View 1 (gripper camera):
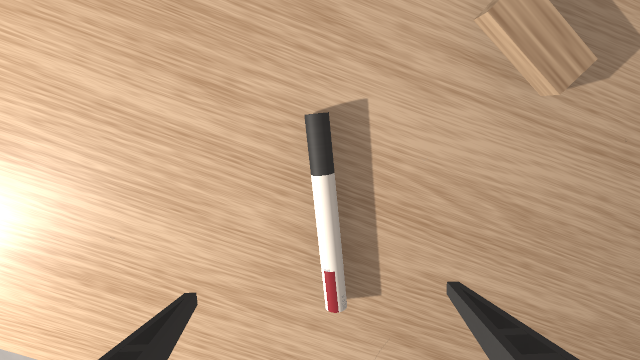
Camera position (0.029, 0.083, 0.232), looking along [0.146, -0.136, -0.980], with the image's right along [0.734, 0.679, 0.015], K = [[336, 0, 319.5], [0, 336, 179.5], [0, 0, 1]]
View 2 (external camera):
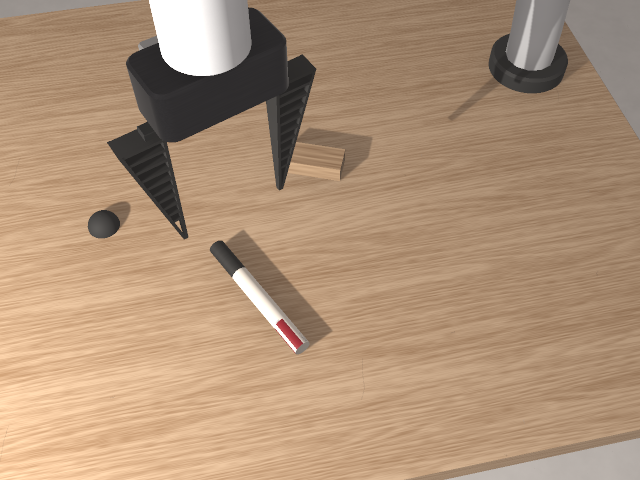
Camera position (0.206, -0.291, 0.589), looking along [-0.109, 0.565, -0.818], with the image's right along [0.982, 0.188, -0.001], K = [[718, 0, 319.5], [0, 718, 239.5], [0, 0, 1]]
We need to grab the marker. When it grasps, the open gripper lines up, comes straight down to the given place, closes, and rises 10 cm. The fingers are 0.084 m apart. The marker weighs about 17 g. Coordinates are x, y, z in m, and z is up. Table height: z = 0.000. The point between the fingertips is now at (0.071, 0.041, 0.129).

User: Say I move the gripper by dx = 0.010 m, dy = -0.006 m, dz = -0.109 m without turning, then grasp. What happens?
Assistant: The fingers miss it, and close on air.

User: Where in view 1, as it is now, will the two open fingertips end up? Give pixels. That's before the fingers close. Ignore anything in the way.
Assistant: (260, 224) and (387, 219)
